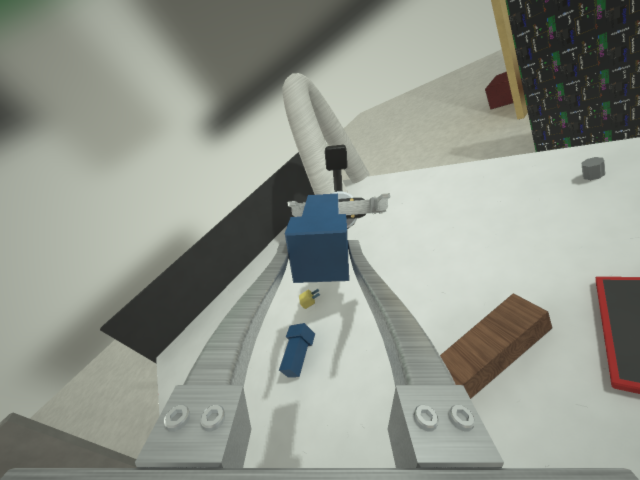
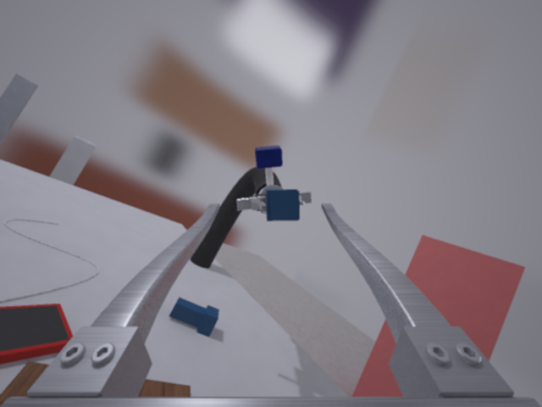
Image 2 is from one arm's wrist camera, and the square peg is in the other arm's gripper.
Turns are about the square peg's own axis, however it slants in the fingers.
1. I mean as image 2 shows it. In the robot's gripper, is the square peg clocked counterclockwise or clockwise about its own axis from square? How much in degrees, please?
5° clockwise

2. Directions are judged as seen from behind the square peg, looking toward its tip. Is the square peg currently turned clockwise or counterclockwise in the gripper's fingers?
counterclockwise
